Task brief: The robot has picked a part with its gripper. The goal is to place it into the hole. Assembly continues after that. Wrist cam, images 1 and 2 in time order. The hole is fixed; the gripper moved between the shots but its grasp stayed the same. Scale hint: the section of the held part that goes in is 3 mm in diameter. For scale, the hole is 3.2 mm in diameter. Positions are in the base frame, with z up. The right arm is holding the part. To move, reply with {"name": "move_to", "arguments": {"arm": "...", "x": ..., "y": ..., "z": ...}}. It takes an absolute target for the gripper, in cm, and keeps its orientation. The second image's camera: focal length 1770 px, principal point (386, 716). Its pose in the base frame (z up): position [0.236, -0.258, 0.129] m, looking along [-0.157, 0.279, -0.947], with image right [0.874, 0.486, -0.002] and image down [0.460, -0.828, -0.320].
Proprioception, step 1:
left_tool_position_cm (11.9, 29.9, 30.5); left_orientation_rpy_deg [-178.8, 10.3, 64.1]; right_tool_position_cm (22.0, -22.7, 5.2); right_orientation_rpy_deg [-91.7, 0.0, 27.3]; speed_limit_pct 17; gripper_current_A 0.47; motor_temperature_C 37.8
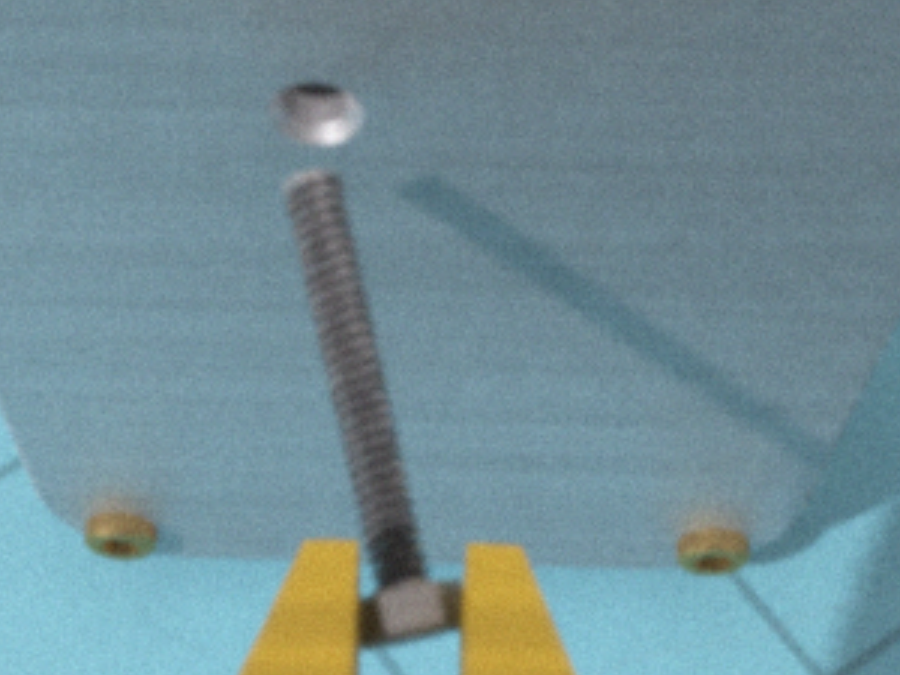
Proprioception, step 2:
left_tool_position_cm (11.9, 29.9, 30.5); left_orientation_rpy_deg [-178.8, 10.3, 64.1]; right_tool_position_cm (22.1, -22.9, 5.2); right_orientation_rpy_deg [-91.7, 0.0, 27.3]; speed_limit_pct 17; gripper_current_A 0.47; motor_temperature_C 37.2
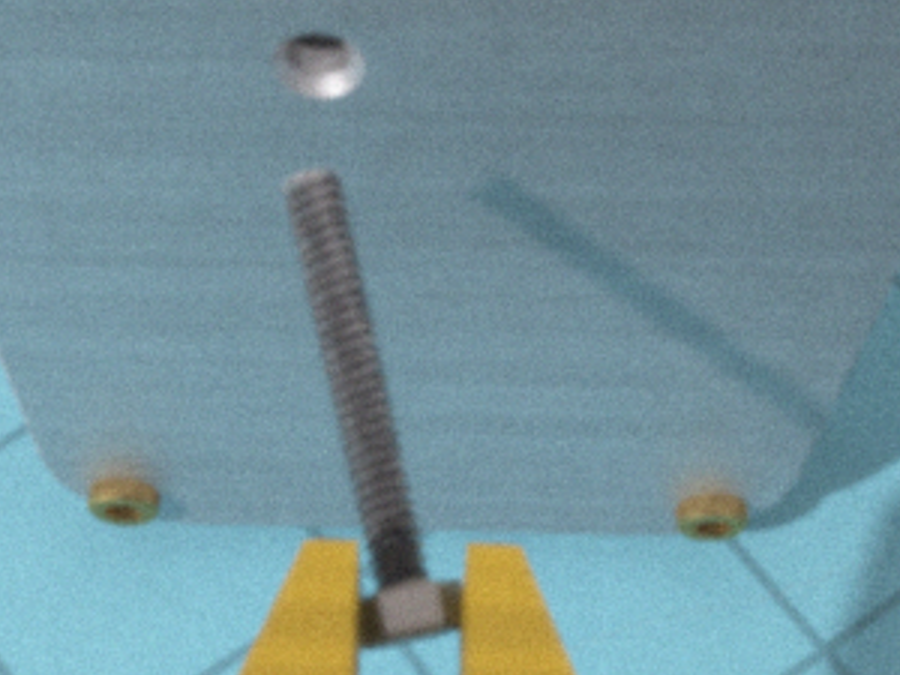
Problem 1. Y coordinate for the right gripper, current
-22.9
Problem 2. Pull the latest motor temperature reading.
37.2 C
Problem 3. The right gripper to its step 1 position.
{"name": "move_to", "arguments": {"arm": "right", "x": 22.0, "y": -22.7, "z": 5.2}}
